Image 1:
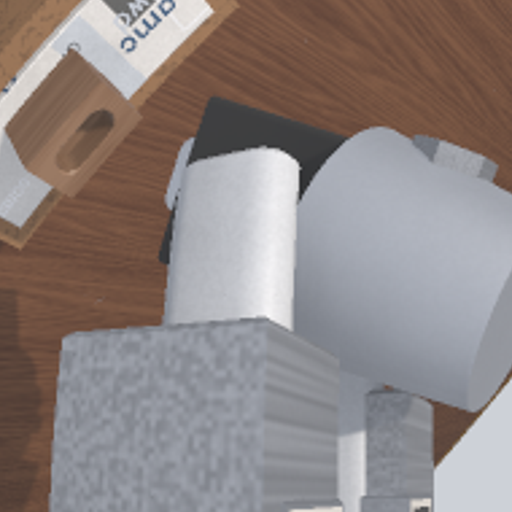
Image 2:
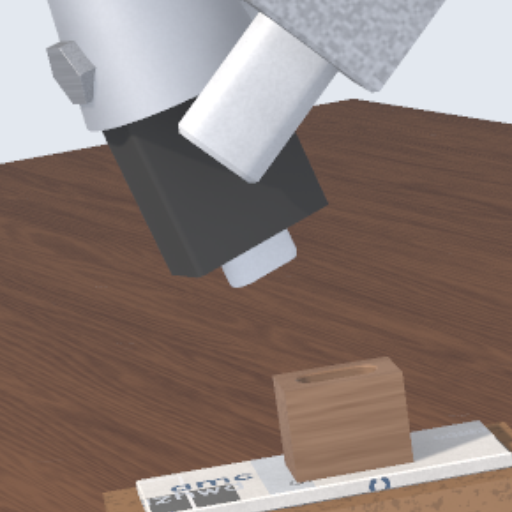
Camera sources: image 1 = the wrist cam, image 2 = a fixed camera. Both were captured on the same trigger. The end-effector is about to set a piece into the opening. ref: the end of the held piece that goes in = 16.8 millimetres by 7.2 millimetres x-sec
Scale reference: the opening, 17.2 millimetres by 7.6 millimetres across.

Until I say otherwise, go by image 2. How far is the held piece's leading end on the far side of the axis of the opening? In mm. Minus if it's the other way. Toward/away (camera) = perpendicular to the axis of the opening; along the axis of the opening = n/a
6.8
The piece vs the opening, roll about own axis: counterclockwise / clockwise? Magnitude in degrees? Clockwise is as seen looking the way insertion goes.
18° counterclockwise
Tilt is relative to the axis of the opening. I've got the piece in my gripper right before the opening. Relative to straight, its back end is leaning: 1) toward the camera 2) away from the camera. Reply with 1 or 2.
1
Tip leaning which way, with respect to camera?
Away from the camera.
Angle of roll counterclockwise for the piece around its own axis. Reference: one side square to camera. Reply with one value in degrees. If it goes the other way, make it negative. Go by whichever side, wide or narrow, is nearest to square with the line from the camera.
22
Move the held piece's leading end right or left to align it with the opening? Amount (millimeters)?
12.2 mm right
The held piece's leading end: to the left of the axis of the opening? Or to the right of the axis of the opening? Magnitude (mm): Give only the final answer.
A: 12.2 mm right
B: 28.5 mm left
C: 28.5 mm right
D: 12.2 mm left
D
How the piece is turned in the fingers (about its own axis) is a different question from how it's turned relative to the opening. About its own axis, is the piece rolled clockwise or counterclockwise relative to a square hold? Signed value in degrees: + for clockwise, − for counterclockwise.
-18
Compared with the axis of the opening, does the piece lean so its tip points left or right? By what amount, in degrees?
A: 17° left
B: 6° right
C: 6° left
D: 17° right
D
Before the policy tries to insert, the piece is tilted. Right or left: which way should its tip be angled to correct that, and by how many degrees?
Left, 17 degrees
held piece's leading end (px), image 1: (184, 174)
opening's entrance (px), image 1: (85, 142)
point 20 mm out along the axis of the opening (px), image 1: (119, 188)
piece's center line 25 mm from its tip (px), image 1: (271, 211)
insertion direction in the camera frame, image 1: [-0.68, -0.60, 0.42]
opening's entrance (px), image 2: (336, 373)
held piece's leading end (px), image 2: (265, 270)
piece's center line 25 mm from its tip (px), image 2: (215, 165)
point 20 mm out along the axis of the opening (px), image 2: (324, 283)
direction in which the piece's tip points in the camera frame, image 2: [0.37, 0.86, 0.35]
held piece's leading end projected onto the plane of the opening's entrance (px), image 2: (279, 373)
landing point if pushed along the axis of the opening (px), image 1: (139, 123)
